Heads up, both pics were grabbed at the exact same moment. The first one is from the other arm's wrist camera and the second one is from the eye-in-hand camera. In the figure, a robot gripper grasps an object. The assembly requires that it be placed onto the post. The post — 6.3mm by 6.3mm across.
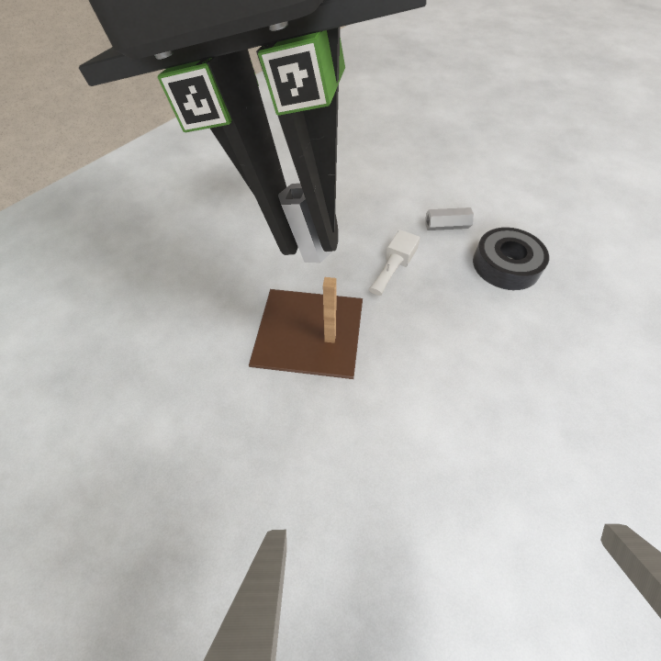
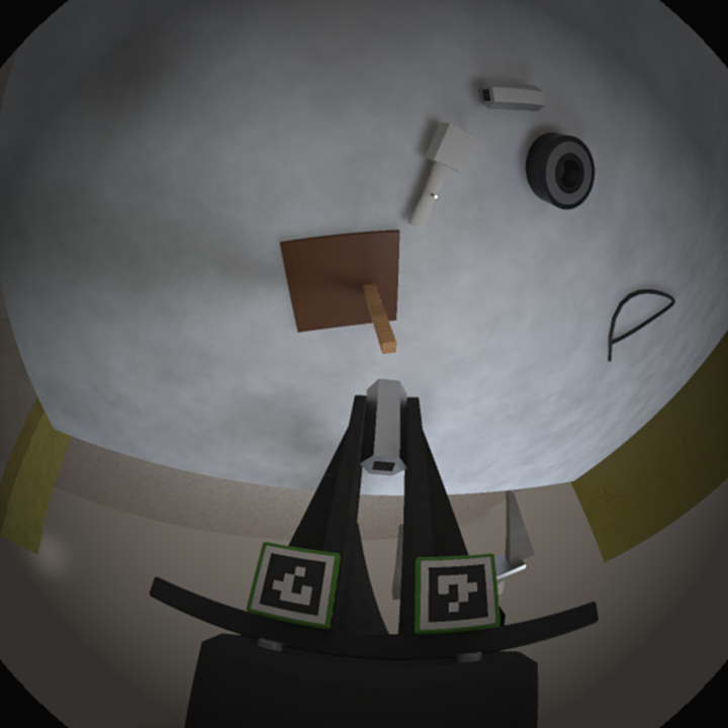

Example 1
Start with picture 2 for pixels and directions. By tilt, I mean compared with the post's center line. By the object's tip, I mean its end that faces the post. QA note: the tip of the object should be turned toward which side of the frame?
Left
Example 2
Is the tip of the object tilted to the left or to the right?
The tip is tilted to the right.
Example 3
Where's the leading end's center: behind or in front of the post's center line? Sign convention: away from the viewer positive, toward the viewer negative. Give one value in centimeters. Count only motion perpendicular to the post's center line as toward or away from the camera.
0.06
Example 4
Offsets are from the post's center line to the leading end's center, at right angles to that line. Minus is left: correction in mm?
6.1 mm
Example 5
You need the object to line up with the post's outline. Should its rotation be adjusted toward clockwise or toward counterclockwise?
It should be adjusted toward counterclockwise.
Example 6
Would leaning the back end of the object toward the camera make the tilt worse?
Yes
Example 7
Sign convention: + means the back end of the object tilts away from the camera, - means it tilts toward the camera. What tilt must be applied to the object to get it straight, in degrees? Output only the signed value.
+4
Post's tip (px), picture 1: (329, 282)
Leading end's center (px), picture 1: (316, 252)
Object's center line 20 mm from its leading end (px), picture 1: (304, 217)
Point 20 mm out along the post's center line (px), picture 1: (329, 253)
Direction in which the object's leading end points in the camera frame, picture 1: [0.24, 0.58, 0.78]
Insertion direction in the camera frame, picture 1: [0.00, 0.56, 0.83]
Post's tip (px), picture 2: (389, 347)
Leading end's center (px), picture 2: (387, 390)
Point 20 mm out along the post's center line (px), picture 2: (400, 381)
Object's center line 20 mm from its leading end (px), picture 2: (385, 434)
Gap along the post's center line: 2.20 cm
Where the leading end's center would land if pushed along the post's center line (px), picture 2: (376, 353)
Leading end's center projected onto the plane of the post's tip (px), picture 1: (317, 284)
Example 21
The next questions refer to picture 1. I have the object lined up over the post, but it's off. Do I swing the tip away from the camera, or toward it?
Away from the camera.
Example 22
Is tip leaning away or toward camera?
toward
